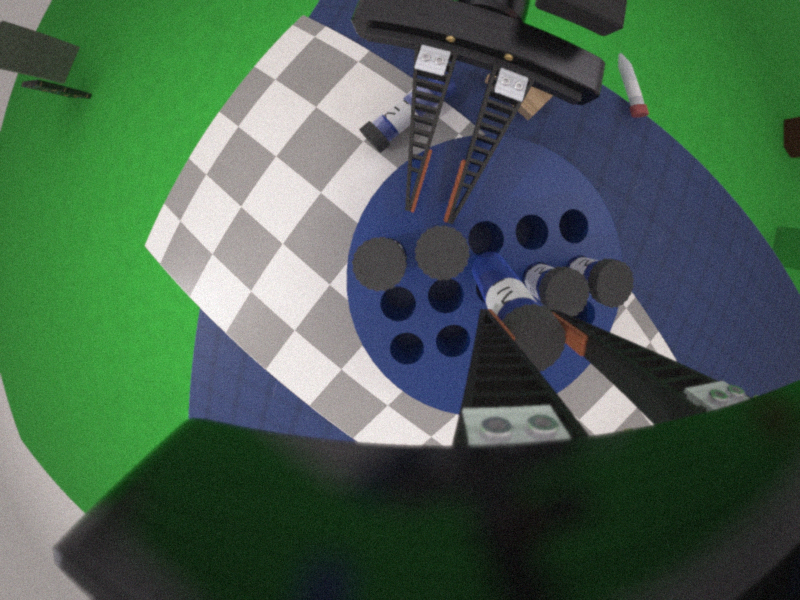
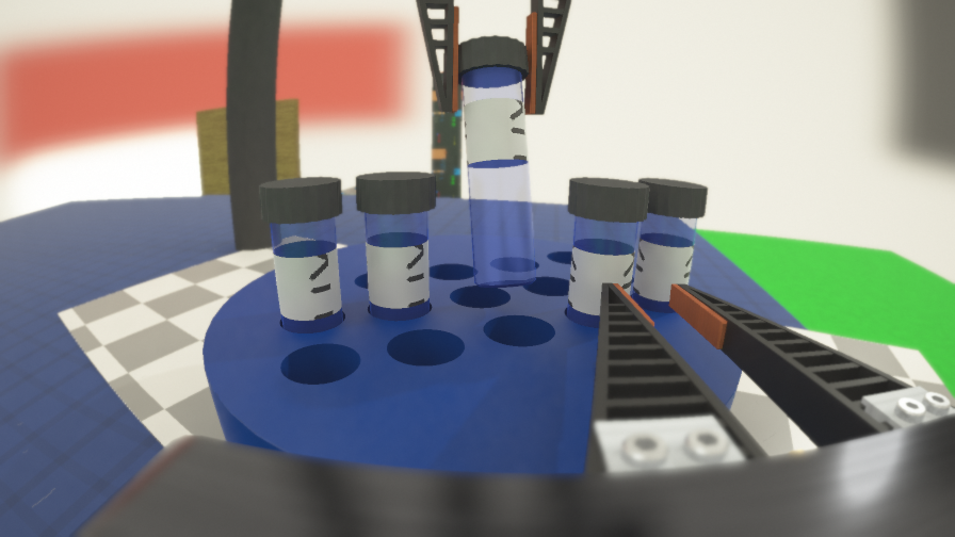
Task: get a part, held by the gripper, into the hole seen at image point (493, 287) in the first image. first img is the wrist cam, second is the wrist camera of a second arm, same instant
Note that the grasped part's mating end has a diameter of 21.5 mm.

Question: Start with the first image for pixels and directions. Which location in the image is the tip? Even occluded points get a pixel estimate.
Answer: [488, 268]

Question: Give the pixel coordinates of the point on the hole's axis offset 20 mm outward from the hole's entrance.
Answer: [500, 293]

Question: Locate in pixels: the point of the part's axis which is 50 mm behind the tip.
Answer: [511, 305]

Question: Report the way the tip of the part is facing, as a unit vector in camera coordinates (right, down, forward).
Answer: [0.03, -0.44, 0.90]

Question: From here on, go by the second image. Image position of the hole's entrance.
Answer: [480, 296]

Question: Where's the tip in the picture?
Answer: [505, 283]

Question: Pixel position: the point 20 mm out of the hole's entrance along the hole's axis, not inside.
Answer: [481, 245]

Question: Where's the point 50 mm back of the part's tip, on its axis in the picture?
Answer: [496, 141]

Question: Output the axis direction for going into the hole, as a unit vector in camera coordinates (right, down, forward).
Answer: [-0.02, 0.95, 0.31]

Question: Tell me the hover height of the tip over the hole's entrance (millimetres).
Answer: 10 mm

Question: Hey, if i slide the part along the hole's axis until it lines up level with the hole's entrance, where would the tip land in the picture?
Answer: [504, 309]

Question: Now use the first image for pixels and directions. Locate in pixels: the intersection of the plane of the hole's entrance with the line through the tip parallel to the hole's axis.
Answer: [485, 266]

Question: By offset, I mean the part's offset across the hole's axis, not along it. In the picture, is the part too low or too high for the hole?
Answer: It's too high in the picture.

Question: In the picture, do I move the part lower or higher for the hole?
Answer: Move it lower in the picture.

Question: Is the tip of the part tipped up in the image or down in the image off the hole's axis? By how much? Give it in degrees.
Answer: up, 14°

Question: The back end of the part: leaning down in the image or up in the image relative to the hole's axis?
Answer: down

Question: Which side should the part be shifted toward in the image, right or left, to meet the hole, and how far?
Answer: Right, 6 mm

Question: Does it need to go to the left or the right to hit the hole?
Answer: right

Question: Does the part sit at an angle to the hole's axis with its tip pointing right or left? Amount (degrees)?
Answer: left, 2°
